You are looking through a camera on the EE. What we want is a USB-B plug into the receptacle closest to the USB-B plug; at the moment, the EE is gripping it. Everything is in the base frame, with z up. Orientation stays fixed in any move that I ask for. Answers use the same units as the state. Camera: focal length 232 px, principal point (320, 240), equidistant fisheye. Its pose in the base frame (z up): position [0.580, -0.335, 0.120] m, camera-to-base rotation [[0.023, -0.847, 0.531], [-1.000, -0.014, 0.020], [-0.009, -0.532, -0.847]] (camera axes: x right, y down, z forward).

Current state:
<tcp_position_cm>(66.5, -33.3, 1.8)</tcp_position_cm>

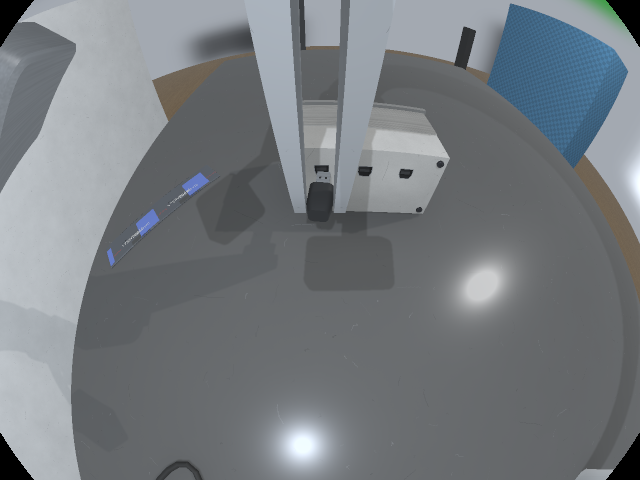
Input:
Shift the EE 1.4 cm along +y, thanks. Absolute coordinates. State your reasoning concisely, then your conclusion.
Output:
Now at (66.5, -33.3, 1.8)
Move by (0.0, 1.4, 0.0)
x: 66.5 + 0.0 = 66.5
y: -33.3 + 1.4 = -31.9
z: 1.8 + 0.0 = 1.8
Answer: (66.5, -31.9, 1.8)
